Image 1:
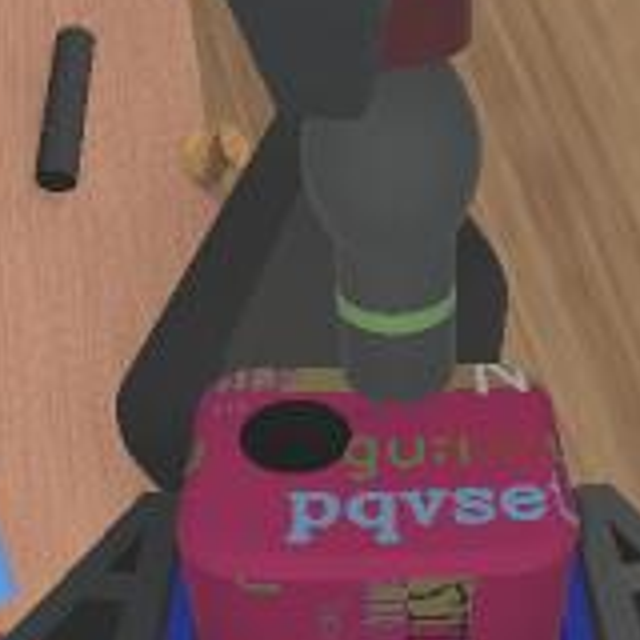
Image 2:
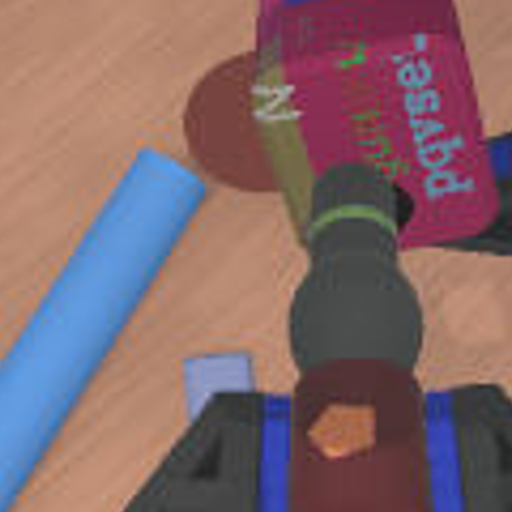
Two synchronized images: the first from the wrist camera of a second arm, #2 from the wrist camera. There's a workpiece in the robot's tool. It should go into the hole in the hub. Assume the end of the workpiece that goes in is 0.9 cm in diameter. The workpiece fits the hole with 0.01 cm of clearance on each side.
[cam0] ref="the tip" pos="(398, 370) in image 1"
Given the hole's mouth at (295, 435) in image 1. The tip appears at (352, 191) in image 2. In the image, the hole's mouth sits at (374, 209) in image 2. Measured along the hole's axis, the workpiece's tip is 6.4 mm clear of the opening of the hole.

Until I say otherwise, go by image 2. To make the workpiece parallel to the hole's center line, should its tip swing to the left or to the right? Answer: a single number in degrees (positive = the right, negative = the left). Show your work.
Tip at (352, 191)
30 mm back along its center line: (357, 405)
If it were straight, that would be at (365, 399)
The difference has a component of 8.5 px to the left
At about 11.48 px/mm, that's 8.5 / 11.48 = 0.7 mm
Its back end leans asin(0.7 / 30) = 1° that way, so its tip points to the right
Answer: -1
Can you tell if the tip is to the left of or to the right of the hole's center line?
Left
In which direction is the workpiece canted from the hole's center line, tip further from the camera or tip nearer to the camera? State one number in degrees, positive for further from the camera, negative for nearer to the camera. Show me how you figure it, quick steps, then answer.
If it were straight, the workpiece would be seen about 39° from end-on
It's seen about 41° from end-on
Its back end leans 41 - 39 = 2° further from the camera, so its tip points nearer to the camera
Answer: -2
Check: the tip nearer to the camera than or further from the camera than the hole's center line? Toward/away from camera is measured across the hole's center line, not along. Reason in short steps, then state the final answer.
Image 2: tip at (352, 191), hole at (374, 209)
Image 1: tip at (398, 370), hole at (295, 435)
Let g be the gap along the axis, d the offset away from image 2's camera, and s the offset to the right in image 2
s ≈ -2.3 mm
In image 2 it looks -2.2 mm out along the axis: 0.65 g + 0.76 d + 0.01 s = -2.2
In image 1 it looks 8.6 mm across the axis (right is positive): -0.97 d - 0.26 s = 8.6
Solving: g = 6.3 mm, d = -8.2 mm
Answer: Nearer
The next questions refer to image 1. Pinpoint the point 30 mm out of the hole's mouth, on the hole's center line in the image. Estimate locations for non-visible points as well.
(273, 122)
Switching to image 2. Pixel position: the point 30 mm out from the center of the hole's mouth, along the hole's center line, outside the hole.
(391, 401)
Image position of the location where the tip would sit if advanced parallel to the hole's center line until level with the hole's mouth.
(349, 157)
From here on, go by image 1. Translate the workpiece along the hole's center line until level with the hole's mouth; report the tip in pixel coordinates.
(398, 426)
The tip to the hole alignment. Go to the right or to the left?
Left
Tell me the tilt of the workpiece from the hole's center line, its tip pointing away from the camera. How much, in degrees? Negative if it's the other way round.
-2
